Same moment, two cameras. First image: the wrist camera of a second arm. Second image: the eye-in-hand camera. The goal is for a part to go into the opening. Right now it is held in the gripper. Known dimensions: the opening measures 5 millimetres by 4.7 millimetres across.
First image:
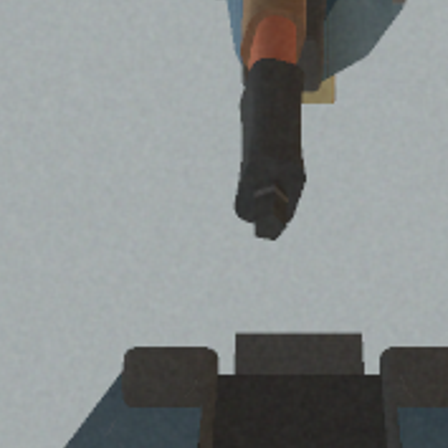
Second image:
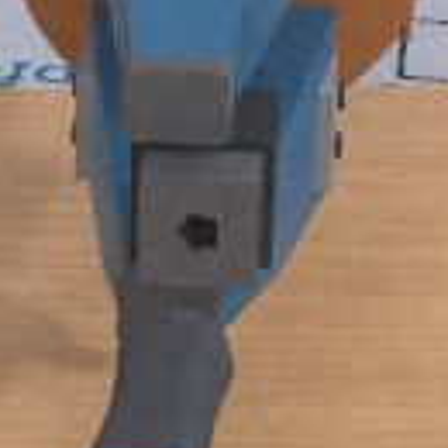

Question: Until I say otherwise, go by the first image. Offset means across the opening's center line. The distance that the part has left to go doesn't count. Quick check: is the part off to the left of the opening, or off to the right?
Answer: It's off to the left.
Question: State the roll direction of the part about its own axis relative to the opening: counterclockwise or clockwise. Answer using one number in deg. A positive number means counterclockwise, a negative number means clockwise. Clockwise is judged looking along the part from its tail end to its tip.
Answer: 15
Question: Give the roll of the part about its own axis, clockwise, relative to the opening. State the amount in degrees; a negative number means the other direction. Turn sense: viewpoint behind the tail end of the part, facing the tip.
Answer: -15
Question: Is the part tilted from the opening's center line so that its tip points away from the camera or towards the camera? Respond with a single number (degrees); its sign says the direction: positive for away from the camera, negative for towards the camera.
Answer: 3
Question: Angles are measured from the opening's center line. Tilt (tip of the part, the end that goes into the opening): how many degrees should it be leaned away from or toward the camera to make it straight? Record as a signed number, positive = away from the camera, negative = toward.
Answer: -3°
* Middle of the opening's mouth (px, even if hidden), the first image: (298, 381)
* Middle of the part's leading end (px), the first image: (269, 228)
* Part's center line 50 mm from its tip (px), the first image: (273, 14)
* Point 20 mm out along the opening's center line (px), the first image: (297, 265)
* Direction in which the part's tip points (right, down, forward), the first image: [0.00, 0.54, -0.84]
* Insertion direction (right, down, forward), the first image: [0.00, 0.49, -0.87]
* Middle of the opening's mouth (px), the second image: (198, 233)
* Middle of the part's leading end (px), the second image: (184, 325)
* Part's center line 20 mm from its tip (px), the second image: (157, 432)
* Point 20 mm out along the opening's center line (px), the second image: (186, 319)
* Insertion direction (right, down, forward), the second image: [0.10, -0.37, 0.92]
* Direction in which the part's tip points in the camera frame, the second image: [0.15, -0.37, 0.92]
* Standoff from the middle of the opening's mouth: 27.7 mm
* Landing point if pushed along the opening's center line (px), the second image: (200, 205)
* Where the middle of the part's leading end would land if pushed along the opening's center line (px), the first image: (265, 383)
